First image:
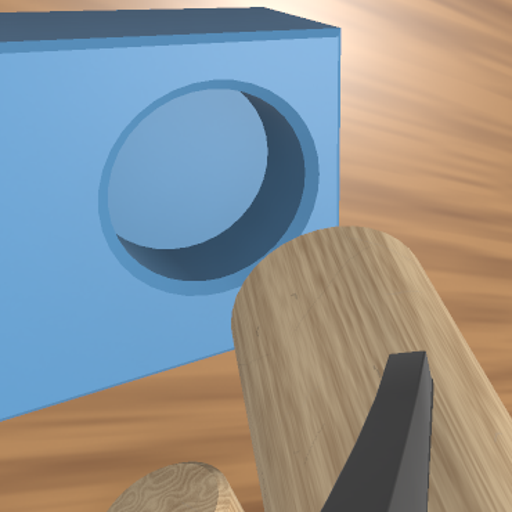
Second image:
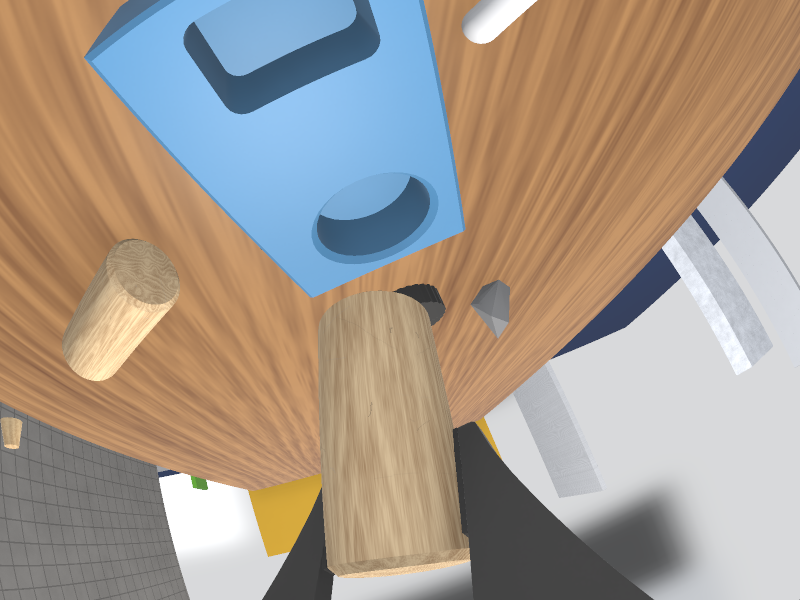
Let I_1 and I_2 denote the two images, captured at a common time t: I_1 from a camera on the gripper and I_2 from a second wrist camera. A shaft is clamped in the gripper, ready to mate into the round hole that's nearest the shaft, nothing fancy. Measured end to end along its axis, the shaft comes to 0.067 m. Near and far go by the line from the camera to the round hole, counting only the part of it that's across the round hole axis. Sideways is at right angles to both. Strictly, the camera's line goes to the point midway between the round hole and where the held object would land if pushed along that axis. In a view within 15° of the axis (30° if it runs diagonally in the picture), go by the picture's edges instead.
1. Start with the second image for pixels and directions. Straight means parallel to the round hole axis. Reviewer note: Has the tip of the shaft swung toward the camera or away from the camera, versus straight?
The tip has swung 16° away from the camera.
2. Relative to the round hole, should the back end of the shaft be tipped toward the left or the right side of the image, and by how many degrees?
Toward the right side, 10 degrees
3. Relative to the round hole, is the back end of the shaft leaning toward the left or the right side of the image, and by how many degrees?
Toward the left side, 10 degrees
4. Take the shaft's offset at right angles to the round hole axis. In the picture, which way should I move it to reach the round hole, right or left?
right
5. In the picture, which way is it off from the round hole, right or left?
left
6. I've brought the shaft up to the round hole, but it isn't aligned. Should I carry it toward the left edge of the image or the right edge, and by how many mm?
The right edge, 11.5 mm
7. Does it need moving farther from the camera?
No.
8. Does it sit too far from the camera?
Yes.
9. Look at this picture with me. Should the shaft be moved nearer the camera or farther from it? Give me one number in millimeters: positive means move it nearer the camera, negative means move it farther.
+8.4 mm
